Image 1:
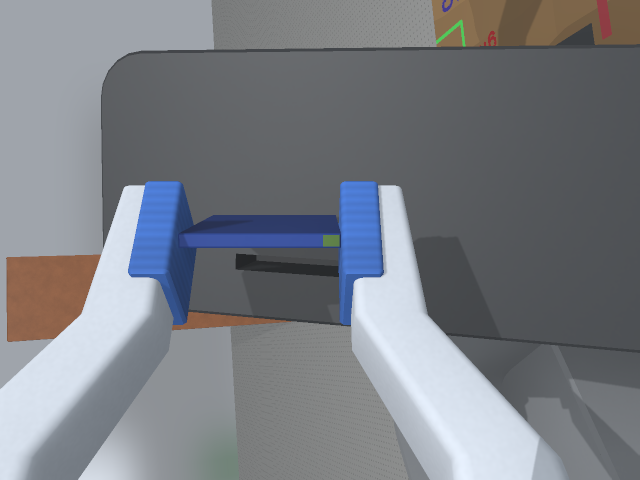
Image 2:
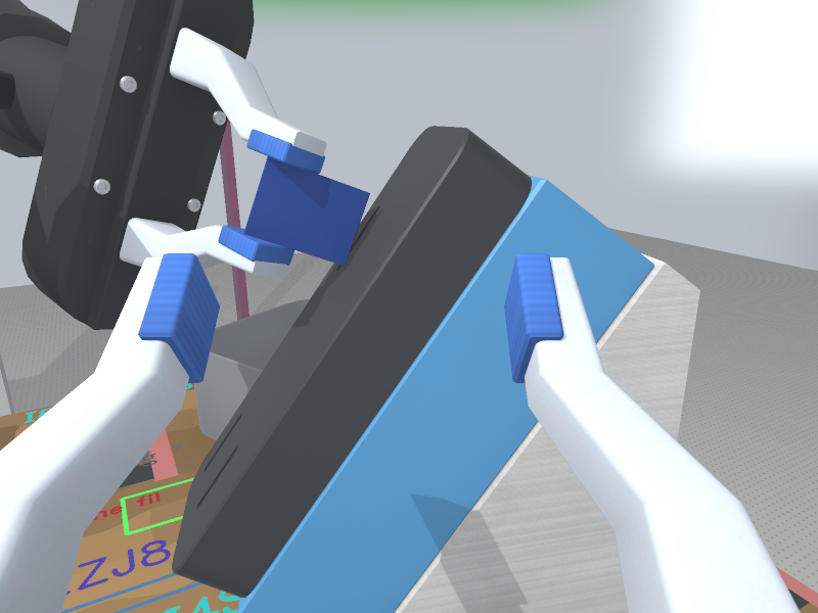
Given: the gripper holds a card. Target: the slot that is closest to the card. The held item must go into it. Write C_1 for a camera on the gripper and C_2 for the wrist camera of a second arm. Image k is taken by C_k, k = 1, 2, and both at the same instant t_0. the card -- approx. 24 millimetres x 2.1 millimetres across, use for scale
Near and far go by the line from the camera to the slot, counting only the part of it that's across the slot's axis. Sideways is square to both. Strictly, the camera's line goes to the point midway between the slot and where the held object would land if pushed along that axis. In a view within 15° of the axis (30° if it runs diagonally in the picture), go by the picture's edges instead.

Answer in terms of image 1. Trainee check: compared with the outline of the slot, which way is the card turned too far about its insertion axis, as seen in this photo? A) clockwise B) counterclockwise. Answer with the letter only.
B

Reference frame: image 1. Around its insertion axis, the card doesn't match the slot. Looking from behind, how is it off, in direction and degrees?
Counter-clockwise by 2°

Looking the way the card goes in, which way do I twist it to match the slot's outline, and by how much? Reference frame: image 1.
Clockwise, 2°

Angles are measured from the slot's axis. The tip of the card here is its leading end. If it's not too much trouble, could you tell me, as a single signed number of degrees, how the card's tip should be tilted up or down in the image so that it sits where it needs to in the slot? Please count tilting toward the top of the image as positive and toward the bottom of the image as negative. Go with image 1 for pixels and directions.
-6°

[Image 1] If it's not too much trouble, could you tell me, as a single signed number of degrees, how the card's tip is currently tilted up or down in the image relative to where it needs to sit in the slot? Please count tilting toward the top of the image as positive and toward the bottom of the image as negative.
+6°

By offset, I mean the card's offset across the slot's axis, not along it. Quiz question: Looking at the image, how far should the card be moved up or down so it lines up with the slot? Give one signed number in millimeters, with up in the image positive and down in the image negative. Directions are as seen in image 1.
-10 mm

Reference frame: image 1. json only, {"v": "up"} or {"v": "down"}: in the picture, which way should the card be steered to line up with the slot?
{"v": "down"}

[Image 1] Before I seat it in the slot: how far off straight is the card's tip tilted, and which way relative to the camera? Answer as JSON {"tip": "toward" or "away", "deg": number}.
{"tip": "away", "deg": 13}

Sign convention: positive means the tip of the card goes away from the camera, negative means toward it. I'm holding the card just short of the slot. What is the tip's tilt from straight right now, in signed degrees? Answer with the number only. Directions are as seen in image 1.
13

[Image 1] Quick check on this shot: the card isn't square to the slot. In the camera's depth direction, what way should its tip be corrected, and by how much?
Toward the camera, 13°
